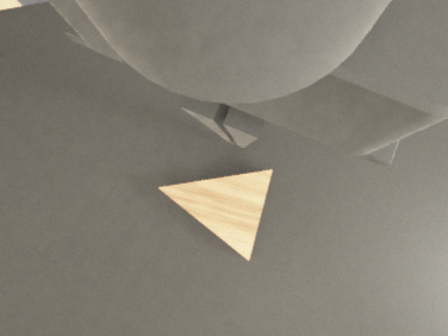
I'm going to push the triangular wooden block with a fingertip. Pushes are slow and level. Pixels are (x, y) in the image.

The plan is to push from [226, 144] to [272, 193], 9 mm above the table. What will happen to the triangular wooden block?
It slides, and turns clockwise by about 25° (seen from above).
